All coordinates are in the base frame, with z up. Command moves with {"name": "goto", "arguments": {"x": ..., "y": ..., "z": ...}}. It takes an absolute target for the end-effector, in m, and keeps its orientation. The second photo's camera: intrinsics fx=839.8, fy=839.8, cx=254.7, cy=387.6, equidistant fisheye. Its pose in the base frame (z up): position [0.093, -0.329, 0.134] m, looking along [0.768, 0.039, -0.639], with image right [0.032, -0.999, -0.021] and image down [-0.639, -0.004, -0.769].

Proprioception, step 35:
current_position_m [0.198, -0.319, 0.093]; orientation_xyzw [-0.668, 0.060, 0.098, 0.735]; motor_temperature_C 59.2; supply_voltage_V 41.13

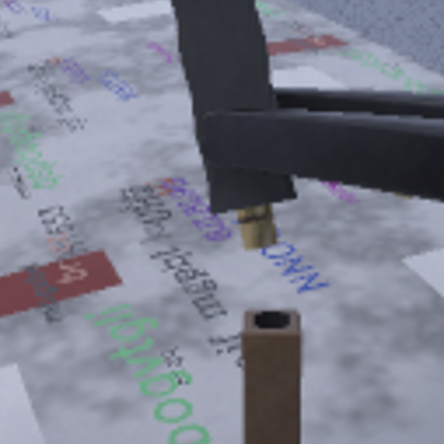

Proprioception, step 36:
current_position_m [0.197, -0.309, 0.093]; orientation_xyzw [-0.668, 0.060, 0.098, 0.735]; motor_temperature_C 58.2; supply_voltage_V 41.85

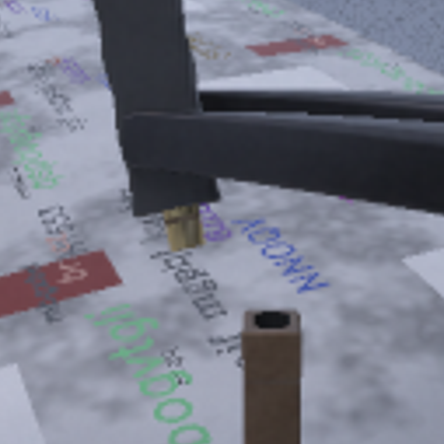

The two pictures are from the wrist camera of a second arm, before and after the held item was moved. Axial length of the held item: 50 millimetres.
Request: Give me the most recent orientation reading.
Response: [-0.668, 0.060, 0.098, 0.735]
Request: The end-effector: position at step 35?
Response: [0.198, -0.319, 0.093]
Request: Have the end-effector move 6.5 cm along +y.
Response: {"name": "goto", "arguments": {"x": 0.197, "y": -0.244, "z": 0.093}}
